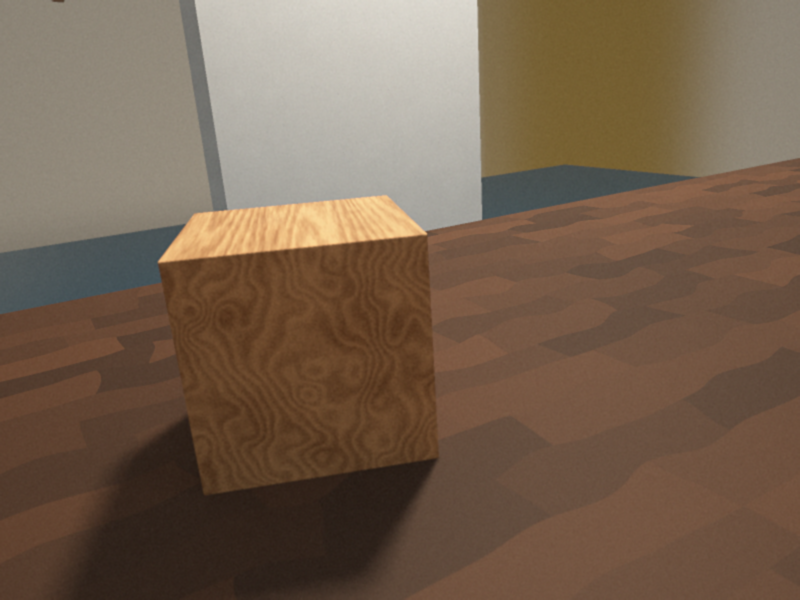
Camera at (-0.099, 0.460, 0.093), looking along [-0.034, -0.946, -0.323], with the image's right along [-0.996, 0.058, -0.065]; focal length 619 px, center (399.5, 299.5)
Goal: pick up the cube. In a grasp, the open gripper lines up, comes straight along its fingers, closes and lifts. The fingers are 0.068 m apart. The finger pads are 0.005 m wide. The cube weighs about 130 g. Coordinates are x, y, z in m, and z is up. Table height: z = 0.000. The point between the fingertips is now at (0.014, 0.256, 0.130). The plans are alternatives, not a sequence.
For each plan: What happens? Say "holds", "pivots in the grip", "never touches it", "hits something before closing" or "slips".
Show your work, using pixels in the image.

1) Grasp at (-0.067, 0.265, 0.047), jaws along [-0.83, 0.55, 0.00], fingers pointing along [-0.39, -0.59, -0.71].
Open fingertips: (199, 242) and (362, 257)
Their height above the table: 0.047 m
Way in: a finger hits the cube at (332, 225).
Answer: hits something before closing

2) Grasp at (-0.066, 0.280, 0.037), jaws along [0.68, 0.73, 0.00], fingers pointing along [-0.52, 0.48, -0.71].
Open fingertips: (164, 331) and (346, 266)
Their height above the table: 0.037 m
Way in: clear.
The fingers overlap it by 0.035 m from their tips.
They meet a corner or a slope.
That's too steep for friction to hold.
Answer: slips
